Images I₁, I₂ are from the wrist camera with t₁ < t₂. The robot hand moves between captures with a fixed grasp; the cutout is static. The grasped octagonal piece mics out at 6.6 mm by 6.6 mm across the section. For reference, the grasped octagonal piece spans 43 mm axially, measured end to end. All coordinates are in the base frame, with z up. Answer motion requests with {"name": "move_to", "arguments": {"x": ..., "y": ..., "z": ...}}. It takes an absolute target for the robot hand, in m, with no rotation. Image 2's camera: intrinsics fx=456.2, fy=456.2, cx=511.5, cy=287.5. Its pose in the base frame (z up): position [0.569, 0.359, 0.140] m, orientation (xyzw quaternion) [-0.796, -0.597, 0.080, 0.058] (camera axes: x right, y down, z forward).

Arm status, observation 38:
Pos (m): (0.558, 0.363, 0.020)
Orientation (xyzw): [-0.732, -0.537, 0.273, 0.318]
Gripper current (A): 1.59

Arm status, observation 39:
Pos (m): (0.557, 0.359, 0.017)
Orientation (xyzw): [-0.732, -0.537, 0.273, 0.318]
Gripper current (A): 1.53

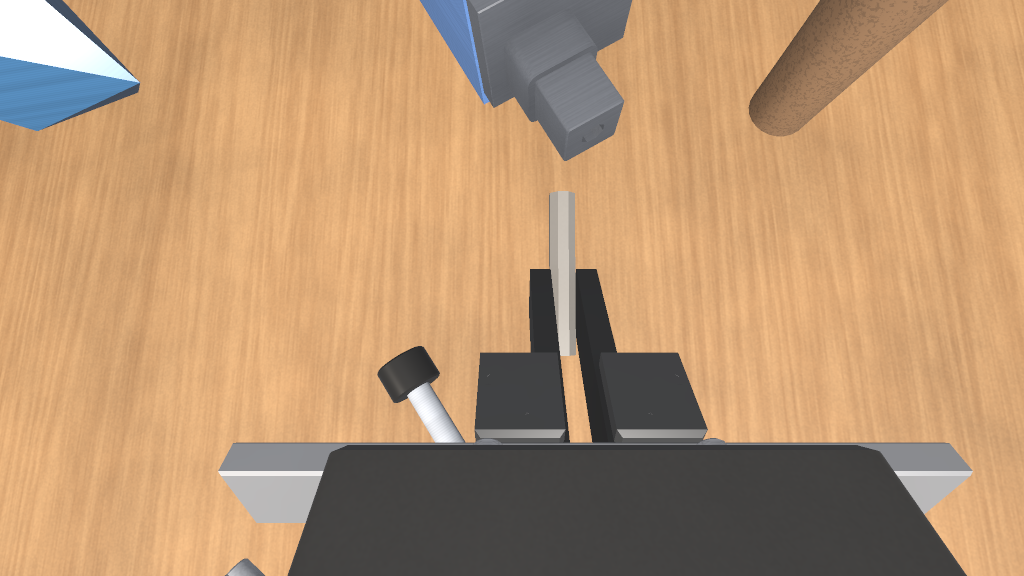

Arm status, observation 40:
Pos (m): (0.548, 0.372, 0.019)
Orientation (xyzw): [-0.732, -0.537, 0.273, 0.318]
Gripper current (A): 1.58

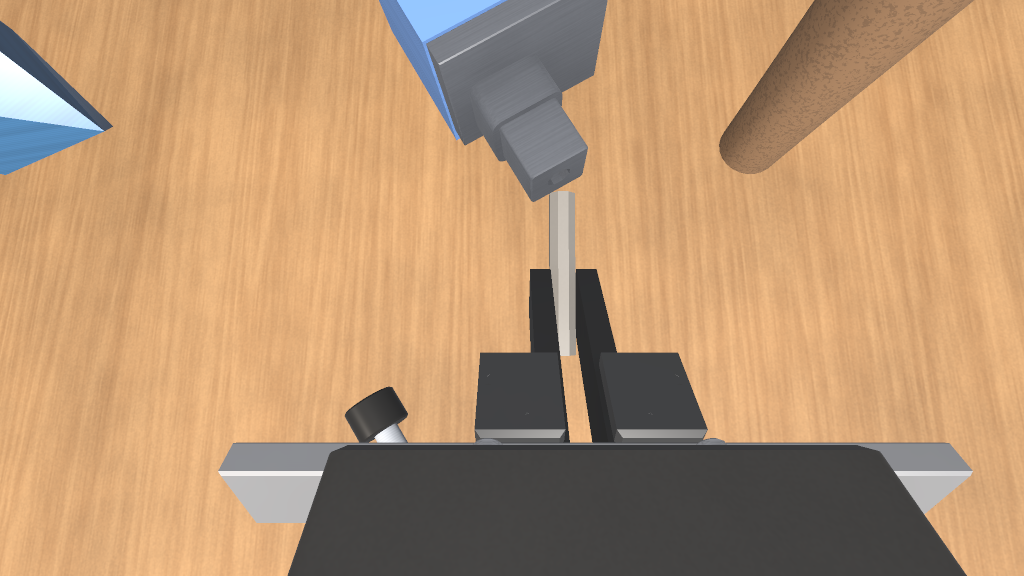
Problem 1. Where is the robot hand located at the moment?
(0.548, 0.372, 0.019)
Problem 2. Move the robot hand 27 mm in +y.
{"name": "move_to", "arguments": {"x": 0.548, "y": 0.399, "z": 0.019}}
